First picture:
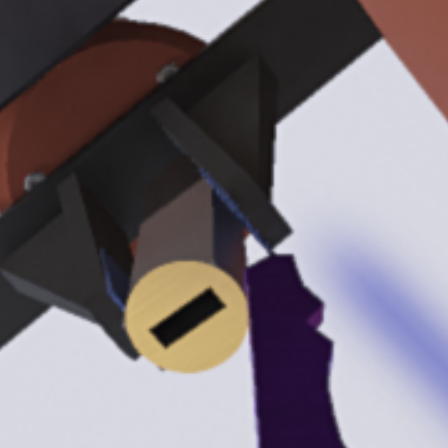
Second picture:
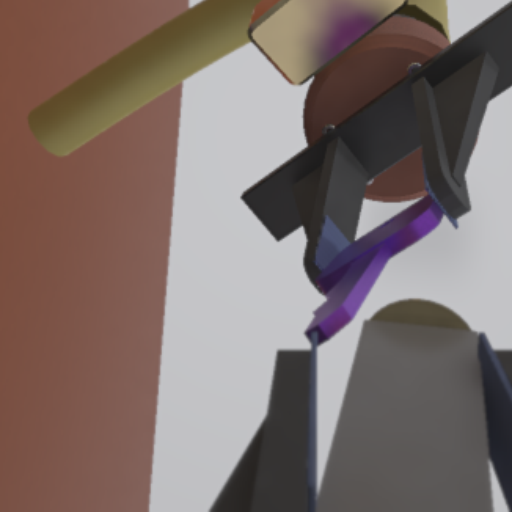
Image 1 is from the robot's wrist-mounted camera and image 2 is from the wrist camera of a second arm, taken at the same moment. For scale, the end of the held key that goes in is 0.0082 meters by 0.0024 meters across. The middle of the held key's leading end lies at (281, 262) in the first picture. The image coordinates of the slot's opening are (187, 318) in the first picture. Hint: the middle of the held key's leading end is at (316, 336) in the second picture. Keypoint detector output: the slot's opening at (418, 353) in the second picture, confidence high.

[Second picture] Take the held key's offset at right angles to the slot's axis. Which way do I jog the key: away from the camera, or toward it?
toward

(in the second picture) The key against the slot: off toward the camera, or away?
away

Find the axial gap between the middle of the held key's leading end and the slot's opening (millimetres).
1.8 mm

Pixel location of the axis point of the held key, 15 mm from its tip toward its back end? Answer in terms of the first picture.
(292, 341)

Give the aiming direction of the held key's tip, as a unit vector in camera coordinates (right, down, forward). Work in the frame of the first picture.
[0.01, -0.47, 0.88]

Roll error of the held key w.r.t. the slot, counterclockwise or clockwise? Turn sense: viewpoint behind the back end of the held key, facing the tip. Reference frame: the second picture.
clockwise

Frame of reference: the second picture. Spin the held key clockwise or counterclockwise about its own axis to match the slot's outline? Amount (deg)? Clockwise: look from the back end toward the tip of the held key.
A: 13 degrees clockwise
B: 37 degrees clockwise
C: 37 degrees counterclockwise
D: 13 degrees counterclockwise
C

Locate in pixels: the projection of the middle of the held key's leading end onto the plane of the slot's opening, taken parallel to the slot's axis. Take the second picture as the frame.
(313, 344)

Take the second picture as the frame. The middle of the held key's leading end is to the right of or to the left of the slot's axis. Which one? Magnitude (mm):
left, 12.6 mm

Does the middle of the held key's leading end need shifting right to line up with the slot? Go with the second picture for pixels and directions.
yes

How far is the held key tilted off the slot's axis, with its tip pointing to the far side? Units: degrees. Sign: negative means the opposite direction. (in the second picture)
-5

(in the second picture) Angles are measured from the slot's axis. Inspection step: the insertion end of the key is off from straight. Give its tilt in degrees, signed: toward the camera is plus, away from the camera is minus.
5°

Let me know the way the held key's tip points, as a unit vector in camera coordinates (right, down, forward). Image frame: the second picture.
[-0.29, 0.09, -0.95]

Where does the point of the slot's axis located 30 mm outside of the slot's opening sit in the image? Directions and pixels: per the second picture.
(426, 253)

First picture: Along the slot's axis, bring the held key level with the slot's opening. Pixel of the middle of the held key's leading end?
(280, 256)

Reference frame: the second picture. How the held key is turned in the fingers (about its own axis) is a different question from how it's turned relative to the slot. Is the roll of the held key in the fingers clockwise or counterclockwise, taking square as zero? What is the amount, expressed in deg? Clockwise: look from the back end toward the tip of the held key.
0 degrees

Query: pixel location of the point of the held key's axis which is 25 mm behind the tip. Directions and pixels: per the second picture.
(359, 274)

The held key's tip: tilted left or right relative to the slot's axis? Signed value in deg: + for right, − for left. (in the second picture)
-6

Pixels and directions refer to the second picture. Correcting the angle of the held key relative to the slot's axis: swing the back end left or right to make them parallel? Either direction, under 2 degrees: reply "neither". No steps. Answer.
left

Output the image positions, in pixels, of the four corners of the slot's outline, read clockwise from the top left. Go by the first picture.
(148, 329), (209, 286), (226, 306), (165, 349)
